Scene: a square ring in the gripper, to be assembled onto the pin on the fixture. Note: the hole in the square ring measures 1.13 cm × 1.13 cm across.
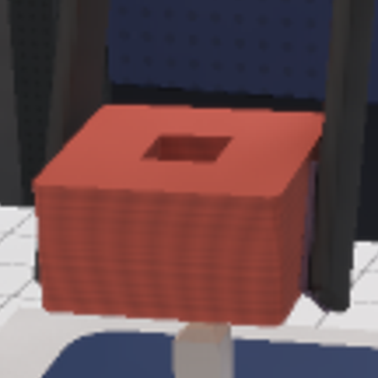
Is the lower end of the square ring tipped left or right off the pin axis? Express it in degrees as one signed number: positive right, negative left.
0
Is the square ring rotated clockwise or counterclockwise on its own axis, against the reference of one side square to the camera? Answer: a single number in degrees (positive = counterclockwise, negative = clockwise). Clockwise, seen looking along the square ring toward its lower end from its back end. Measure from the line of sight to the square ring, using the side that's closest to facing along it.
-16
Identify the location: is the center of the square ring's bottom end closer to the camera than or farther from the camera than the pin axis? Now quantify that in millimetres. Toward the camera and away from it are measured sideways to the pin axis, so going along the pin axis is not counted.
1.7 mm farther
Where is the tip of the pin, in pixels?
(201, 323)
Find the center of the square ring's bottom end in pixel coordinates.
(192, 273)
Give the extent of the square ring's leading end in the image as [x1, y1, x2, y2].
[39, 224, 337, 328]
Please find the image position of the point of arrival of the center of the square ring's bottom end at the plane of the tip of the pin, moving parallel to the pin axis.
(194, 319)
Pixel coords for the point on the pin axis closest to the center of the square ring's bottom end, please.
(199, 277)
